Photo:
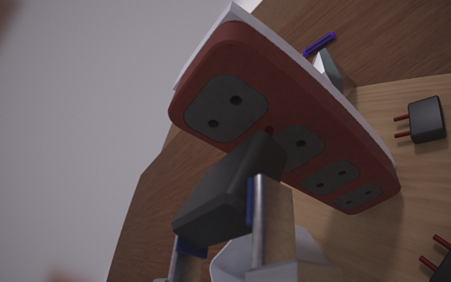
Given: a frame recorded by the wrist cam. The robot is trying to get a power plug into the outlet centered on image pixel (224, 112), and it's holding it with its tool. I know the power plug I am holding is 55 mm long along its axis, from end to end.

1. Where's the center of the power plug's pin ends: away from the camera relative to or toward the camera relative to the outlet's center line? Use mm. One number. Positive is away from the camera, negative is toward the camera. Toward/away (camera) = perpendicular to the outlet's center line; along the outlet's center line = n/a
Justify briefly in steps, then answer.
Tip at (256, 139), outlet at (224, 112)
Gap along the axis ≈ 7.9 mm
Pushed straight in, it lands at (256, 128)
Its miss has a component of 13.9 px away from the camera
Scale that way ≈ 1.5 px/mm
Offset = 13.9 / 1.5 = 9.3 mm
Answer: 9.3
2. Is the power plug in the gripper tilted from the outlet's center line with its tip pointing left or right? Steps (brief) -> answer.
Tip at (256, 139)
50 mm back along its center line: (214, 220)
If it were straight, that would be at (255, 241)
The difference has a component of 43.0 px left
At about 2.91 px/mm, that's 43.0 / 2.91 = 14.8 mm
Its rear end leans asin(14.8 / 50) = 17° that way, so its tip points right
Answer: right
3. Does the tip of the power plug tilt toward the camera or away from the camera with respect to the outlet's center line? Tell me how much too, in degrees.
away, 12 degrees
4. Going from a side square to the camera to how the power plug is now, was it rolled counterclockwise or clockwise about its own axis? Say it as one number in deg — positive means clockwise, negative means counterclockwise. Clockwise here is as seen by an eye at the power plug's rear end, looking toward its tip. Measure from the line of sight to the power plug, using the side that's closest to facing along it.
21
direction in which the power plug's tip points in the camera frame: [0.39, -0.54, 0.75]
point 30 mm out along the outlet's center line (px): (217, 162)
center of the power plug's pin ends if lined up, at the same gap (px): (222, 124)
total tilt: 21 degrees
